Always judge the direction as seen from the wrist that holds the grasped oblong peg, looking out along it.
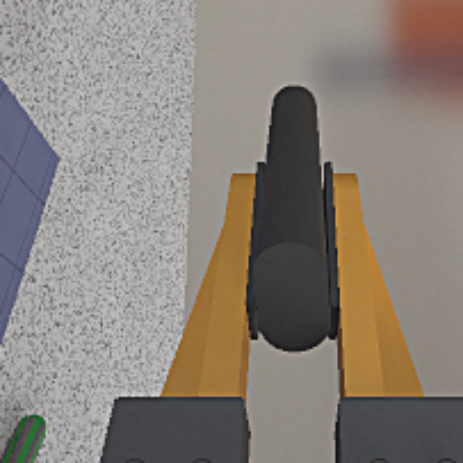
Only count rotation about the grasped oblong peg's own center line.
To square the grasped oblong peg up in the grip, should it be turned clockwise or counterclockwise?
clockwise

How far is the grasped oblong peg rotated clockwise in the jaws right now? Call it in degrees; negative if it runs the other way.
-5
